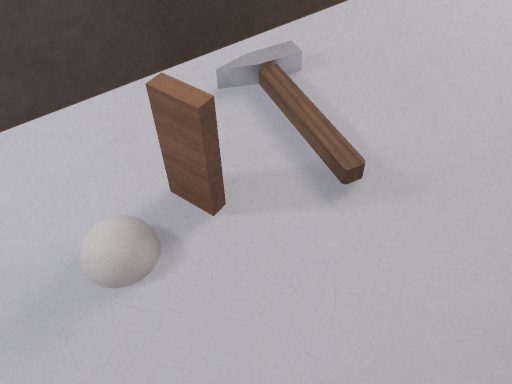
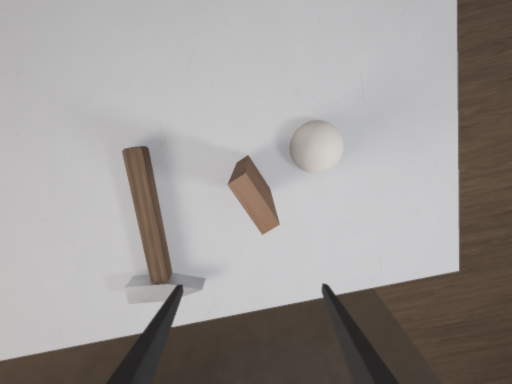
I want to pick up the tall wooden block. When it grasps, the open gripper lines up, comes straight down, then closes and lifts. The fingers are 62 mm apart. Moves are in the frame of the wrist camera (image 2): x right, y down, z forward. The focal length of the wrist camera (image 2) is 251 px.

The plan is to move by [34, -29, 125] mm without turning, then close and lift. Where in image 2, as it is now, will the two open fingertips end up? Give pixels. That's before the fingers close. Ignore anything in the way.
[257, 207] and [323, 206]

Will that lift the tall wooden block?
No
